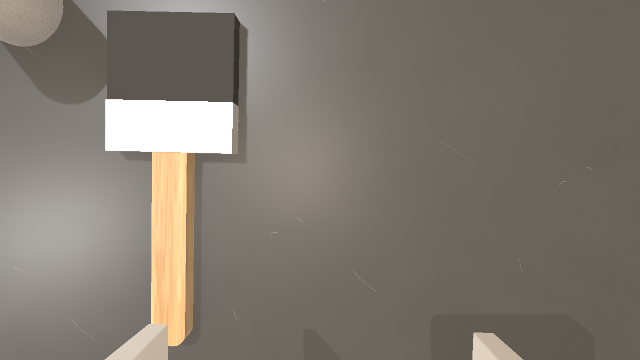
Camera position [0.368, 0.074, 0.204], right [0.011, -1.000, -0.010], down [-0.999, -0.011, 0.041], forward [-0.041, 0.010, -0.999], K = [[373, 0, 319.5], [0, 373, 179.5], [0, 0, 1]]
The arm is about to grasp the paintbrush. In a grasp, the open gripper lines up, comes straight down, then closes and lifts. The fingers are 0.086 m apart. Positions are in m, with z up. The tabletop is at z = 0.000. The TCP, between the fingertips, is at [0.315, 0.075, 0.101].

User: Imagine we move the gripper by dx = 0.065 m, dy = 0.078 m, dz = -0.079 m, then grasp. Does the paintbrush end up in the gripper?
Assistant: No

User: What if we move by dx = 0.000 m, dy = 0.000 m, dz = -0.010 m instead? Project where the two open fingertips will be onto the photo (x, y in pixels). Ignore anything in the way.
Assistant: [182, 333] and [460, 340]
